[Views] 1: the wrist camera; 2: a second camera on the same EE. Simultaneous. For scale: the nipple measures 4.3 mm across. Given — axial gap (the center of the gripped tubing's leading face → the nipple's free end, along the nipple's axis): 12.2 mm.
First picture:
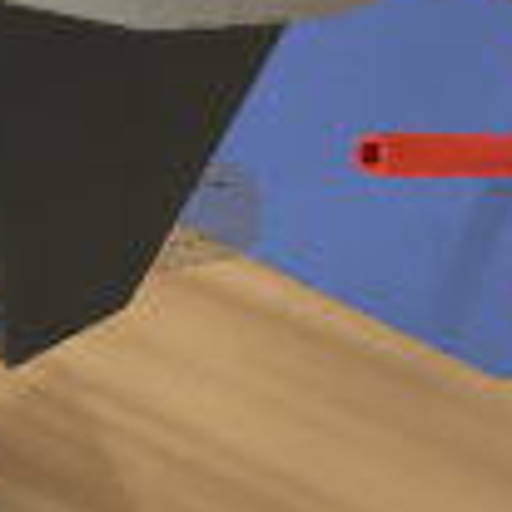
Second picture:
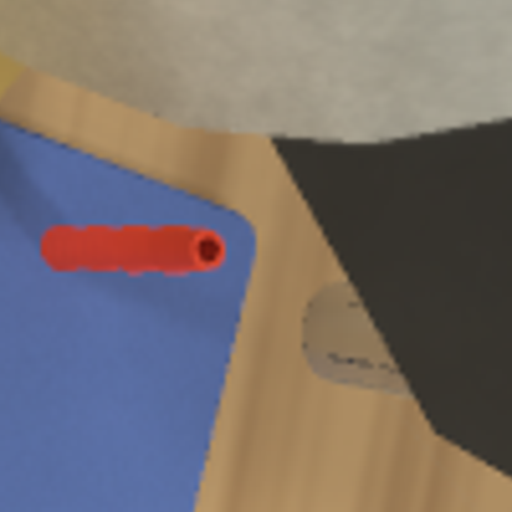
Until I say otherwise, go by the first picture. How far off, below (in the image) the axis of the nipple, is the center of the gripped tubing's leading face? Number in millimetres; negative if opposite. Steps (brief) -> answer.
Leading end at (225, 209), nipple at (370, 154)
Gap along the axis ≈ 12.2 mm
Pushed straight on, it lands at (302, 208)
Its miss has a component of 53.3 px toward the bottom of the picture
Scale that way ≈ 11.42 px/mm
Offset = 53.3 / 11.42 = 4.7 mm
=> +4.7
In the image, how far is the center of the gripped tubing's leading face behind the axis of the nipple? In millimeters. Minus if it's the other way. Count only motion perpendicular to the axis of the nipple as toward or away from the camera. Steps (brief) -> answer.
The first picture: leading end at (225, 209), nipple at (370, 154)
The second picture: leading end at (339, 331), nipple at (208, 249)
Let g be the gap along the axis, d the offset away from the first picture's camera, and s the offset downward in the first picture
s ≈ 4.7 mm
In the first picture it looks 12.2 mm out along the axis: 0.52 g + 0.85 d - 0.02 s = 12.2
In the second picture it looks 6.6 mm across the axis (down is positive): 1.0 d - 0.07 s = 6.6
Solving: g = 12.3 mm, d = 6.9 mm
=> +6.9
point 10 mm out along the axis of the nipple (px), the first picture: (308, 153)
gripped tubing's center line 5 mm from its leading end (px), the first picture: (187, 215)
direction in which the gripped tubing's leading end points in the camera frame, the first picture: [0.70, -0.23, 0.67]
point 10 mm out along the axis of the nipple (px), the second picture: (271, 250)
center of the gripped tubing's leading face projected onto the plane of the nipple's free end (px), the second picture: (261, 327)
